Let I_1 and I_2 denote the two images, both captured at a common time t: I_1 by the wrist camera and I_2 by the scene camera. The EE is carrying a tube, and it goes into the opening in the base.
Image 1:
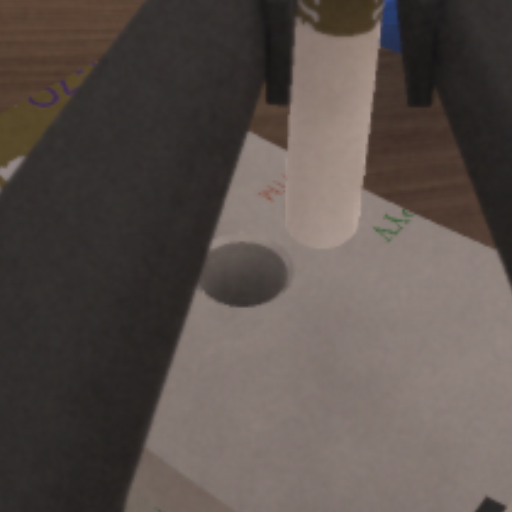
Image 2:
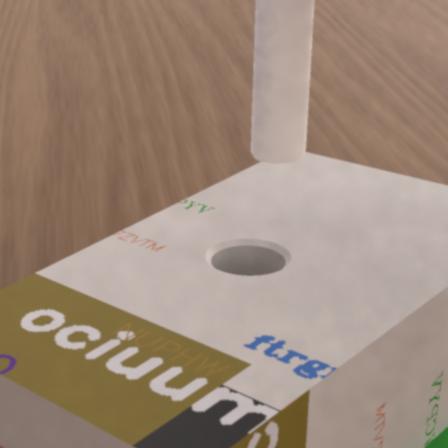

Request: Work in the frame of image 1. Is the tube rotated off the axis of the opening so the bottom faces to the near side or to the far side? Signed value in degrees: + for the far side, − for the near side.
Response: 0.4
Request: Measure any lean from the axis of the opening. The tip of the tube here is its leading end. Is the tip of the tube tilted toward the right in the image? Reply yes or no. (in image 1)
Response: no
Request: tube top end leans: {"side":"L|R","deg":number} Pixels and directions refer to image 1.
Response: {"side":"R","deg":2.2}
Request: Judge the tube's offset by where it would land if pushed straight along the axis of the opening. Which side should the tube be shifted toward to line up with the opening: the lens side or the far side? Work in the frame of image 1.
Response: the far side
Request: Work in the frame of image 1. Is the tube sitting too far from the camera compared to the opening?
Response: No
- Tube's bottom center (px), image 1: [320, 225]
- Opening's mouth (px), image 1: [242, 269]
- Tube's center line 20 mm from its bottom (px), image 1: [329, 122]
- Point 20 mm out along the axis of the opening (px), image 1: [238, 182]
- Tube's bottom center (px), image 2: [277, 155]
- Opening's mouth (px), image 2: [248, 256]
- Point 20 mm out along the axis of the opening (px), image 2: [250, 163]
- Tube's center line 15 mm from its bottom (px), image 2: [281, 82]
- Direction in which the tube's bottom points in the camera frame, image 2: [0.07, 0.91, 0.42]
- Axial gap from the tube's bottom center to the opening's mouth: 16.8 mm
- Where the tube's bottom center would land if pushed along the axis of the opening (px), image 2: [274, 231]
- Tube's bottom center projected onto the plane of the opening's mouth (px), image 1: [318, 296]
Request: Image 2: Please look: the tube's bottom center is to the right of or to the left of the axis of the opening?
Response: Right
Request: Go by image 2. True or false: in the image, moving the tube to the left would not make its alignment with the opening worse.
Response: True
